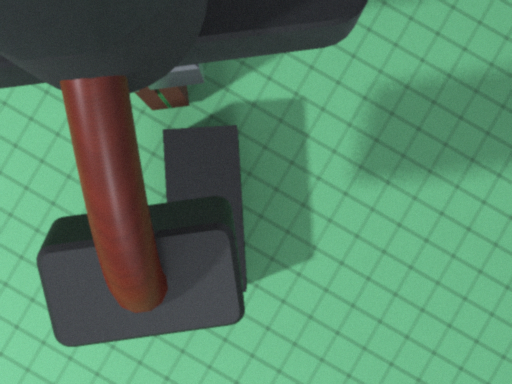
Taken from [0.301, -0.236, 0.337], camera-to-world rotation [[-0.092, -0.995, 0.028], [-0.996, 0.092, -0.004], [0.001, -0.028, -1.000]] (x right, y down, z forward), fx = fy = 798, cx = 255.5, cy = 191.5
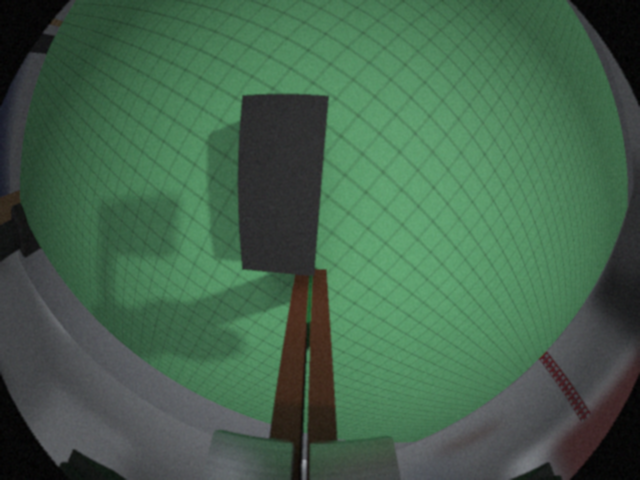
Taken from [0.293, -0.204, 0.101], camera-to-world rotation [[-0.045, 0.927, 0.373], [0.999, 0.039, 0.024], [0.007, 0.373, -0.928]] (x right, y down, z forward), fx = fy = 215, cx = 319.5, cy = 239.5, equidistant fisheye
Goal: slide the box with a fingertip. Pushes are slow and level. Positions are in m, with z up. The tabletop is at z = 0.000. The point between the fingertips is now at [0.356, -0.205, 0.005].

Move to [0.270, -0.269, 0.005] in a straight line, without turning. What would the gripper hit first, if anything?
The box
